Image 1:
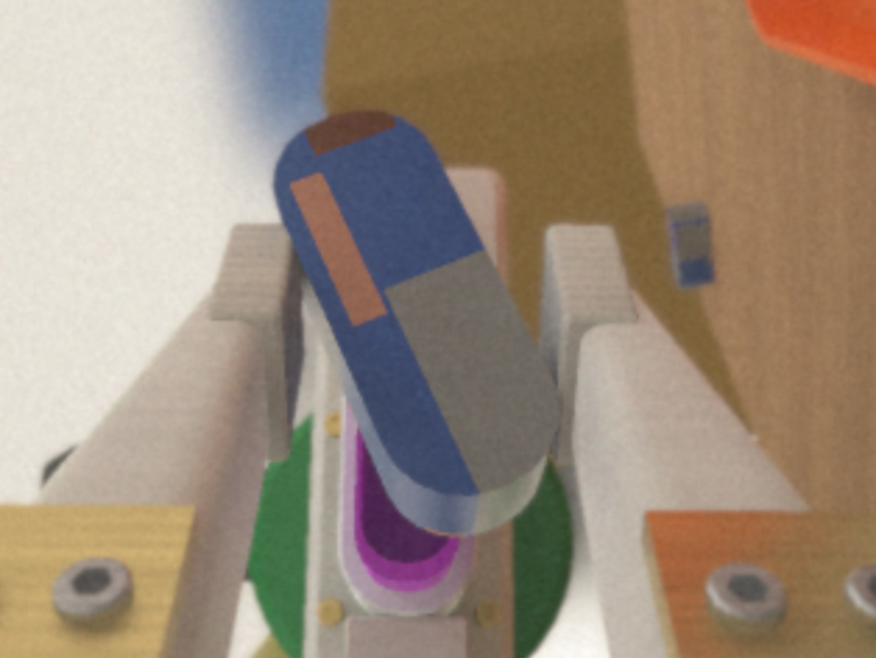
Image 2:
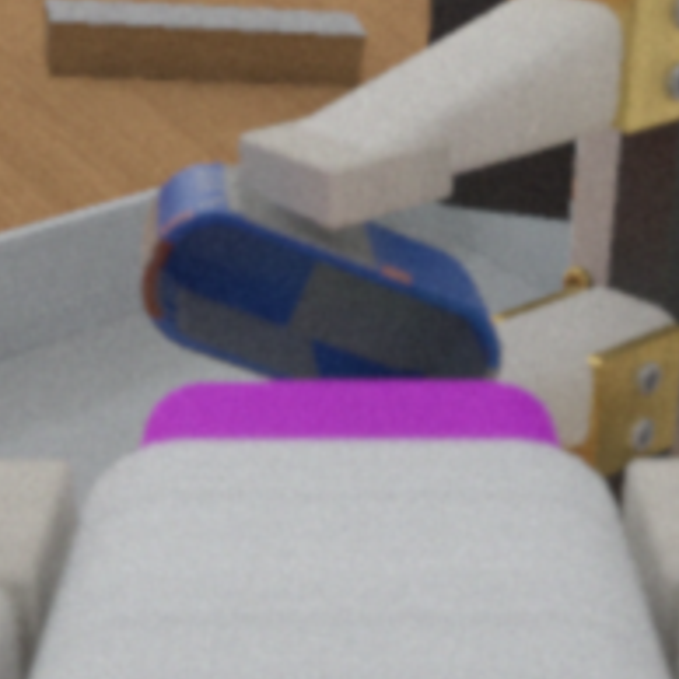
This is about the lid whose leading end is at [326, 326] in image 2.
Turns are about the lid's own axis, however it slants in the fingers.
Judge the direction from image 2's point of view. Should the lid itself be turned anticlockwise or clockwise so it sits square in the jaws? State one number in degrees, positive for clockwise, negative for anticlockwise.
-24
